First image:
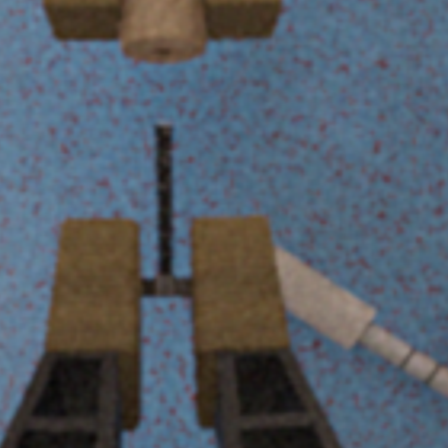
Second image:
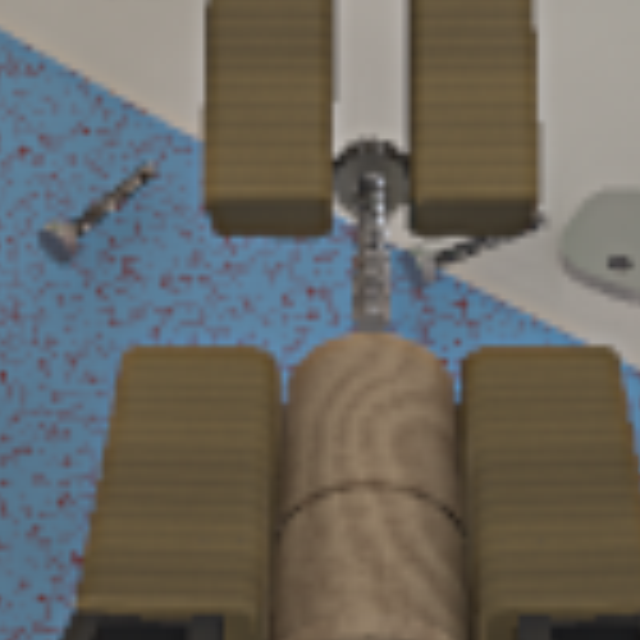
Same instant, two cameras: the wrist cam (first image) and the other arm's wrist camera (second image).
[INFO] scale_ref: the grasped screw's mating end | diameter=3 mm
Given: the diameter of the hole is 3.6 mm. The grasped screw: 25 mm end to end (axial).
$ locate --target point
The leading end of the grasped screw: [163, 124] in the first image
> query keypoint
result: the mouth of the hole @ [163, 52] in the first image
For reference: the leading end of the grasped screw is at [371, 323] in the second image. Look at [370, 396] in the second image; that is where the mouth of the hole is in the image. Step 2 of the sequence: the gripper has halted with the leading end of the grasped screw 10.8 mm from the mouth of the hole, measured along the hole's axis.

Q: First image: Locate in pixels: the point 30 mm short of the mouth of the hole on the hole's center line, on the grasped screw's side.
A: [166, 254]

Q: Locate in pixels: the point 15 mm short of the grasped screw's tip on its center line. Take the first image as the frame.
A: [165, 226]

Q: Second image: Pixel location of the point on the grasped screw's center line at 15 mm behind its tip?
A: [371, 228]

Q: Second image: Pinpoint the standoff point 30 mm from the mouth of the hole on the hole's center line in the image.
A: [370, 184]

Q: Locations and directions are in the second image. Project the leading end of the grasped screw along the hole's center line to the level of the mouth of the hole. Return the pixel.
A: [371, 407]

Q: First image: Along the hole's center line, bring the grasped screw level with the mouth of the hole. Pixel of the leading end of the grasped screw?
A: [162, 54]

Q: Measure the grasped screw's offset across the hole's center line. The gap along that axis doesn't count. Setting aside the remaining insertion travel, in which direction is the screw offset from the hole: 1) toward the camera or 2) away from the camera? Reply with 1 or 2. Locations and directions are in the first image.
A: 2

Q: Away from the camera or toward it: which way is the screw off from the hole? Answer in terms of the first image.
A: away

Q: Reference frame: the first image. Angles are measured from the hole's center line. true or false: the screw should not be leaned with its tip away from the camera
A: false

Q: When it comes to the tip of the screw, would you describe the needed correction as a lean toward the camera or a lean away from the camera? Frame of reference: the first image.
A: Away

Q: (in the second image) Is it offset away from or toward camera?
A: Away

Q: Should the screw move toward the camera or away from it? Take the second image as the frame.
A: toward
